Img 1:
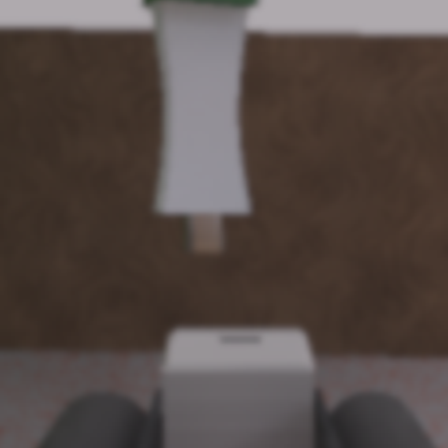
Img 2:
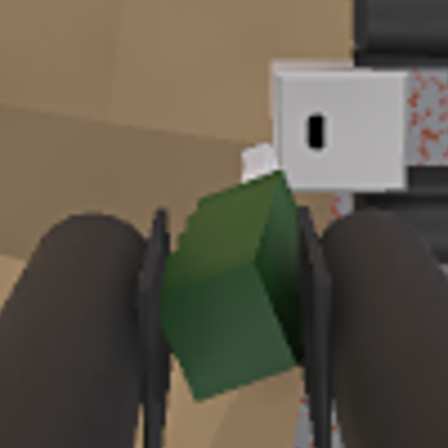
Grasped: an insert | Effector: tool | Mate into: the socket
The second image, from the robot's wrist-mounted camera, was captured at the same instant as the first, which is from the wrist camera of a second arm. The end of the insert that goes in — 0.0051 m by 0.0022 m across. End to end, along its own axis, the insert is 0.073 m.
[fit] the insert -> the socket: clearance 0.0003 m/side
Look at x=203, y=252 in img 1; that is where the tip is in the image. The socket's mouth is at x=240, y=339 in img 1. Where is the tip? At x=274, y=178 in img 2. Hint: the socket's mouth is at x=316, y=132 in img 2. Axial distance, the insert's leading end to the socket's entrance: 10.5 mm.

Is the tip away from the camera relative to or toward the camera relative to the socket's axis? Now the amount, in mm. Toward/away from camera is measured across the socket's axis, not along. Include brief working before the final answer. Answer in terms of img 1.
Tip at x=203, y=252, socket at x=240, y=339
Gap along the axis ≈ 10.5 mm
Pushed straight in, it lands at x=205, y=327
Its miss has a component of 11.5 px away from the camera
Scale that way ≈ 1.61 px/mm
Offset = 11.5 / 1.61 = 7.1 mm
Answer: Away, 7.1 mm

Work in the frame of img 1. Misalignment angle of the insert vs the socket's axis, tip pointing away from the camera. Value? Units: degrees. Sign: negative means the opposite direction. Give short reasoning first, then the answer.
If it were straight, the insert would be seen about 81° from end-on
It's seen about 87° from end-on
Its rear end leans 87 - 81 = 6° away from the camera, so its tip points toward the camera
Answer: -6

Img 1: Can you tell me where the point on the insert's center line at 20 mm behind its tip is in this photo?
x=200, y=97

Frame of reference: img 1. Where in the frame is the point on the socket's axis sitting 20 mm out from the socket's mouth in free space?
x=238, y=186

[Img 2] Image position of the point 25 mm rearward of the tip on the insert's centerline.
x=261, y=217

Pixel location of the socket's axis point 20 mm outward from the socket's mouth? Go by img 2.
x=326, y=157

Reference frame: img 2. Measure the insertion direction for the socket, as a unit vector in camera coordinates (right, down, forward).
[-0.12, -0.32, 0.94]

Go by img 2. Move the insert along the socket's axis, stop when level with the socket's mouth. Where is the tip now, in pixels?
x=271, y=164

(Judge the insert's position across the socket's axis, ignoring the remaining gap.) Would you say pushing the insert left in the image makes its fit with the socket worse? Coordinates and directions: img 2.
Yes
